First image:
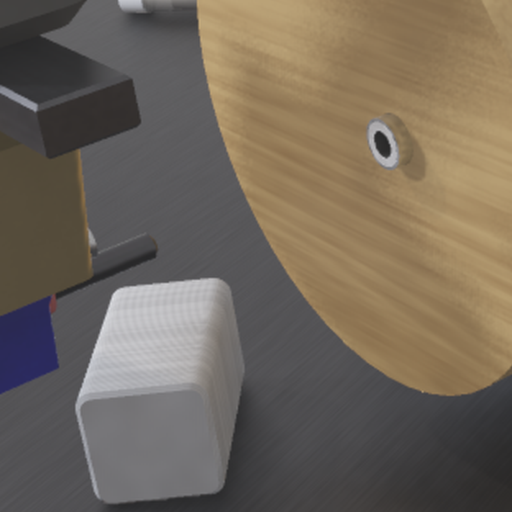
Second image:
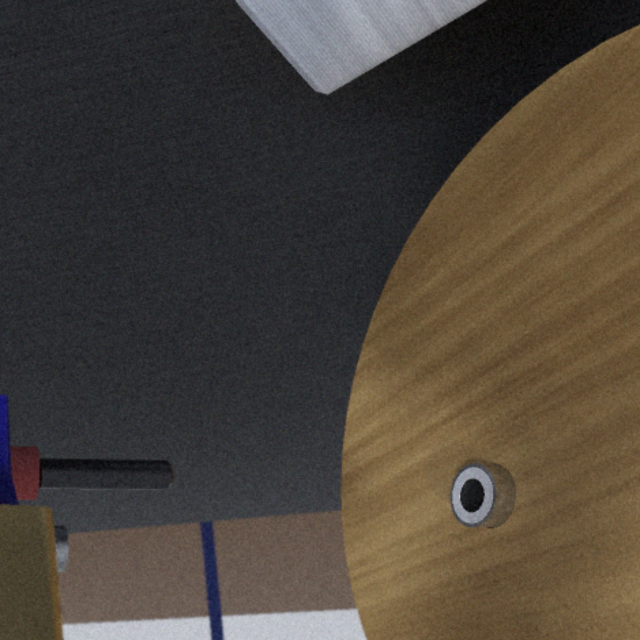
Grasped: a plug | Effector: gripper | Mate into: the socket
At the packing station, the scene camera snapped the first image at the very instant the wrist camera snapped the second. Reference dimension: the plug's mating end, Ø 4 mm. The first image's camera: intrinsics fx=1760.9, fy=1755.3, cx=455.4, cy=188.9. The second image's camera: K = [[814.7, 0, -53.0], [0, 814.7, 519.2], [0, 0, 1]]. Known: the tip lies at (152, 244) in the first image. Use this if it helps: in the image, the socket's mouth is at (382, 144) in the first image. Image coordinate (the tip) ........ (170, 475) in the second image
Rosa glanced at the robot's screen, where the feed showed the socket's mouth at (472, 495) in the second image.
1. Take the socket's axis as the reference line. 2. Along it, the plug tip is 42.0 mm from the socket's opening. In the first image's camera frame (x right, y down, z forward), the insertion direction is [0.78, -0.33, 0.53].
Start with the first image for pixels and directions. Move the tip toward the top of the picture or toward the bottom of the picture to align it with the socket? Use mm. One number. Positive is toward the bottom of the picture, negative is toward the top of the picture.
-1.3
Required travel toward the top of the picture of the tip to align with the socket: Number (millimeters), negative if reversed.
+1.3
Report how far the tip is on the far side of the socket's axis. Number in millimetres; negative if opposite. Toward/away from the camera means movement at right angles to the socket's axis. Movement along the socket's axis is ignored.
+1.0
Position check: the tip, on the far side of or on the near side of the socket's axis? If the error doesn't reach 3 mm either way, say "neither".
neither
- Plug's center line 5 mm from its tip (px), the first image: (123, 256)
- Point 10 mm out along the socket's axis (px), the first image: (331, 164)
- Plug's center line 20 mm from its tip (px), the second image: (20, 473)
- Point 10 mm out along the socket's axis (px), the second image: (402, 493)
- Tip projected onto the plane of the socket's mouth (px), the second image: (471, 483)
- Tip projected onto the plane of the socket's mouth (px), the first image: (382, 153)
